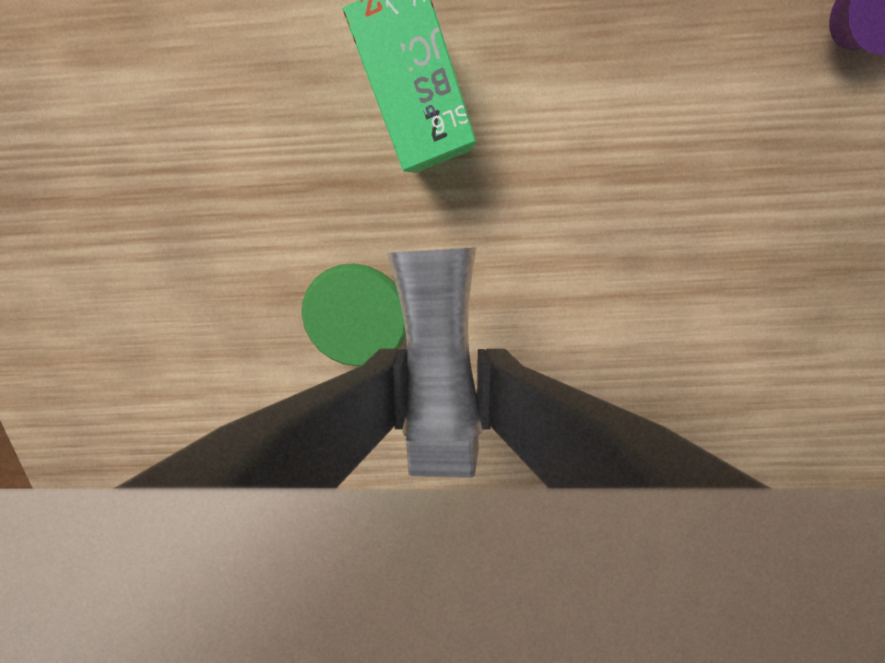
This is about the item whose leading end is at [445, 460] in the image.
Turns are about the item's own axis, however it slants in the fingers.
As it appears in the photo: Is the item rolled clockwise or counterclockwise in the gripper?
Clockwise
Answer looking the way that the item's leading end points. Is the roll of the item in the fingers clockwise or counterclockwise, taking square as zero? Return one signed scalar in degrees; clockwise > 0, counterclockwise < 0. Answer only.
9
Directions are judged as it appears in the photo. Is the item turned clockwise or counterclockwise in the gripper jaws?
Clockwise
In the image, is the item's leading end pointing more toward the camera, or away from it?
Away
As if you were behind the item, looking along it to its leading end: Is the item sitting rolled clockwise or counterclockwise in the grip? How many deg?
Clockwise, 9°
